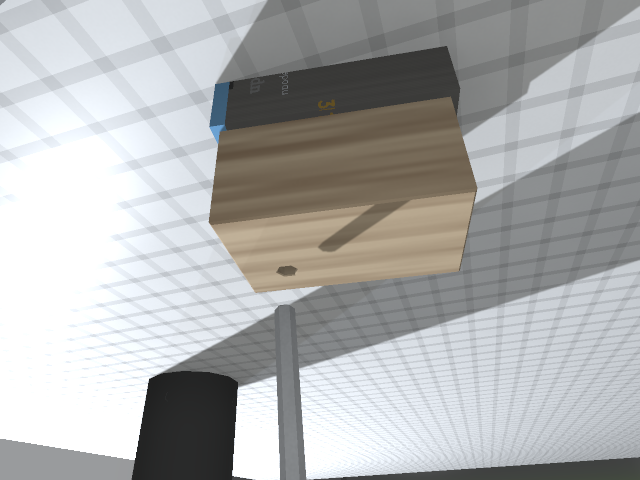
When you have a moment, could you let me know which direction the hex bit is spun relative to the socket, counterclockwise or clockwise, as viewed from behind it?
Clockwise

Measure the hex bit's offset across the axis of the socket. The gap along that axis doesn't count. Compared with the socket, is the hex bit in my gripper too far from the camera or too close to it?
It's too far from the camera.

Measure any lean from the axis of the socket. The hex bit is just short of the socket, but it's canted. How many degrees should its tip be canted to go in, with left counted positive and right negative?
-3°

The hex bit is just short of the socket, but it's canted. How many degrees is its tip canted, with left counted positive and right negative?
+3°

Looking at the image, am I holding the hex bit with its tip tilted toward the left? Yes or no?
Yes

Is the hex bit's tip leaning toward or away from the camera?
It's leaning away from the camera.

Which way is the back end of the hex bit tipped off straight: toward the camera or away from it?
The back end is tipped toward the camera.

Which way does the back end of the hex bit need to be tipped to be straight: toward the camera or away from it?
The back end needs to be tipped away from the camera.

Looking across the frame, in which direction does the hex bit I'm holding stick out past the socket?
To the left.

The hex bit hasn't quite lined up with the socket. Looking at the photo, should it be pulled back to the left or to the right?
It should be pulled back to the right.
